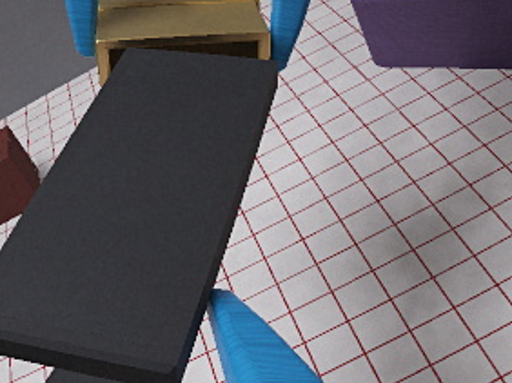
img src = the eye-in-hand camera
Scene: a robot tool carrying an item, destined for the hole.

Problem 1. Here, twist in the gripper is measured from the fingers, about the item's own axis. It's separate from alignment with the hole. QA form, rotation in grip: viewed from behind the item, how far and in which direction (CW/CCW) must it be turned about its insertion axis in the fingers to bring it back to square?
8° CW

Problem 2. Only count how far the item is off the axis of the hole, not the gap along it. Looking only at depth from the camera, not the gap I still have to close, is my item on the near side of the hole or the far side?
It's on the near side.

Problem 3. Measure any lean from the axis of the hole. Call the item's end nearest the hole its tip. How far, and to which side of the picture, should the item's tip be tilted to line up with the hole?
20° to the left

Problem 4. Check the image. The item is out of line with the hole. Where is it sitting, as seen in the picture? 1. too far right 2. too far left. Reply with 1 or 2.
1

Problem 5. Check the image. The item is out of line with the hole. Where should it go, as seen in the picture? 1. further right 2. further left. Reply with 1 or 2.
2
